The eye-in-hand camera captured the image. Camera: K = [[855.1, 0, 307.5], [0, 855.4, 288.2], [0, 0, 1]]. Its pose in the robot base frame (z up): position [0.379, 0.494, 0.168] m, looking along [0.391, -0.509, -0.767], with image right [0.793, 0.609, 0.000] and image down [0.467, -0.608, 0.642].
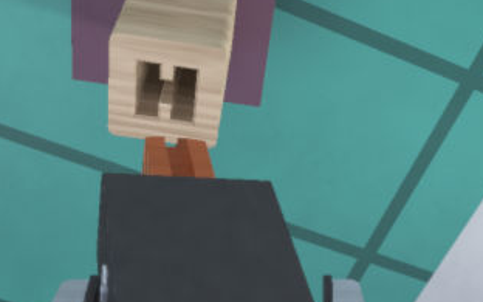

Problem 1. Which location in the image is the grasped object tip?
[169, 151]
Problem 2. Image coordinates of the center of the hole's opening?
[165, 93]
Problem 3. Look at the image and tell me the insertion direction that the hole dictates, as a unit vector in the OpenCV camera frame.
[0.00, -0.64, 0.77]
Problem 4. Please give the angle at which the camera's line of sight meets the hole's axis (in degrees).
28.5°
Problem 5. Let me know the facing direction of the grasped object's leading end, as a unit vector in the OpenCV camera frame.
[-0.23, -0.64, 0.73]
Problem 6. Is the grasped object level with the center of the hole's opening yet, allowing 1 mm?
no
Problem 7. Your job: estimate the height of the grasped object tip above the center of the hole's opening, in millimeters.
14.9 mm
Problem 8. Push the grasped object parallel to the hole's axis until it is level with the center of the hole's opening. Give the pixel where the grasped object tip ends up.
[182, 97]
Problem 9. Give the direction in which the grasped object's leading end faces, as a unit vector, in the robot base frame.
[-0.20, -0.12, -0.97]
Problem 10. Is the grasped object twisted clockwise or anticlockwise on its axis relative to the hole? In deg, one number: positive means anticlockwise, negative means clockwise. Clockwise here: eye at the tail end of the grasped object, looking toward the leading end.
-2.5
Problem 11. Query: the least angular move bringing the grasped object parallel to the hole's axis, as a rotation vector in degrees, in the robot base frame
[7, -11, 0]
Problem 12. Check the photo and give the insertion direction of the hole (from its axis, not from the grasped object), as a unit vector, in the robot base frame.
[0.00, 0.00, -1.00]
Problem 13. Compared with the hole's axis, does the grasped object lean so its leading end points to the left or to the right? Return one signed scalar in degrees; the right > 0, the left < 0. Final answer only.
-13.0
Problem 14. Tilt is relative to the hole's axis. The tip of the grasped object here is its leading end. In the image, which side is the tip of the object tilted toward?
Left
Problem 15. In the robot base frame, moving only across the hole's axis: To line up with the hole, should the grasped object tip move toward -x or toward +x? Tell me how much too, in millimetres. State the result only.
-x, 2.3 mm
